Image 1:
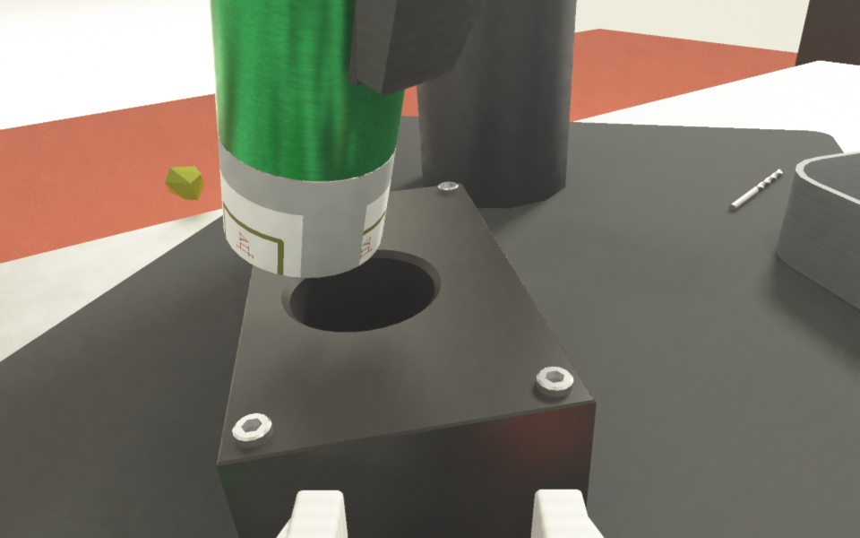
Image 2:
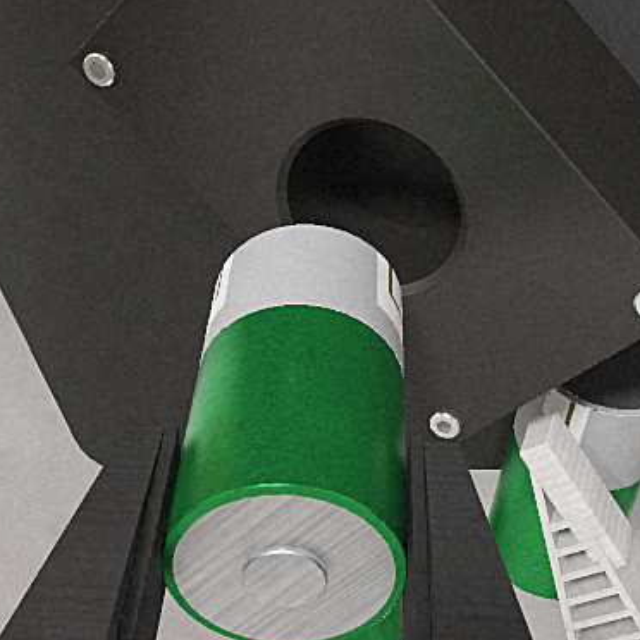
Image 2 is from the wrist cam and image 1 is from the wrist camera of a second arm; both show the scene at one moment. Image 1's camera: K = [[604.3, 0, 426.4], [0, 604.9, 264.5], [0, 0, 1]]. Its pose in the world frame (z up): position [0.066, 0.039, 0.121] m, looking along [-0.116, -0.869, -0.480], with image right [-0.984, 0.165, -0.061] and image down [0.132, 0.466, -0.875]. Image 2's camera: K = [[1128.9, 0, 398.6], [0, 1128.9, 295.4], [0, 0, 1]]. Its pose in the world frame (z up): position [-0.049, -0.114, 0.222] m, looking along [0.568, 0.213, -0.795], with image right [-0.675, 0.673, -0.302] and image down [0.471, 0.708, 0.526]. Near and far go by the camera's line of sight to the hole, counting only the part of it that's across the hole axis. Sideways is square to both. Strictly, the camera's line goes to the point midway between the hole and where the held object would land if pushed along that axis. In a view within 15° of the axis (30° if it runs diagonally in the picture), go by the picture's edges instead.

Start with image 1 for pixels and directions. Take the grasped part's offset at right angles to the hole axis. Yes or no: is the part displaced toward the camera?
Yes
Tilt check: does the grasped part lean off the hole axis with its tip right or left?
left
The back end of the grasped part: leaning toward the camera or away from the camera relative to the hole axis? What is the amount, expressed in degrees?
toward, 15 deg
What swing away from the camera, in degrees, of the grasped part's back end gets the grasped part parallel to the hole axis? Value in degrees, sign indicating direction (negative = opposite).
15
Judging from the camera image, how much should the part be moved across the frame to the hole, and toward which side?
10 mm toward the right
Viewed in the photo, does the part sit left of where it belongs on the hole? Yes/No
Yes
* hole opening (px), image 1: (361, 286)
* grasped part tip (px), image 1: (305, 225)
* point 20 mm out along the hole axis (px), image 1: (351, 207)
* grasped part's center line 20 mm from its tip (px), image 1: (309, 144)
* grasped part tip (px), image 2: (309, 302)
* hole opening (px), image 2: (369, 211)
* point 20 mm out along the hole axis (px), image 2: (331, 266)
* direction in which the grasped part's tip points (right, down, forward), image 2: [-0.01, -0.59, 0.81]
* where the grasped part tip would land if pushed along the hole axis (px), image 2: (344, 250)
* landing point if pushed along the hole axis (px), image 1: (317, 298)
